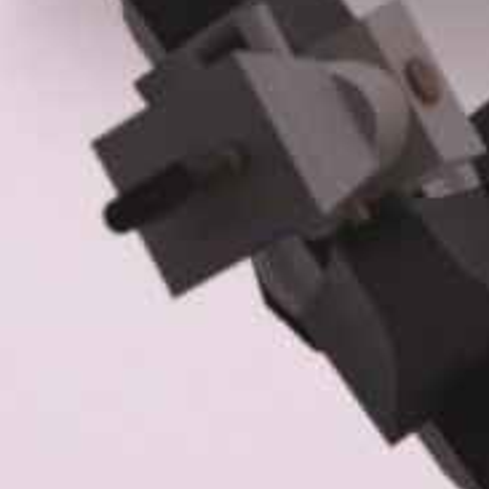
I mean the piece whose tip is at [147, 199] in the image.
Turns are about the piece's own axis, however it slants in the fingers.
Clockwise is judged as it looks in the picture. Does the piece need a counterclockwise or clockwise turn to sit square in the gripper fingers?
Counterclockwise
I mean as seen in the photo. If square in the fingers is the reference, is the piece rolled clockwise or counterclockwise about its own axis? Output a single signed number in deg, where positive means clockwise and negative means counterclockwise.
8
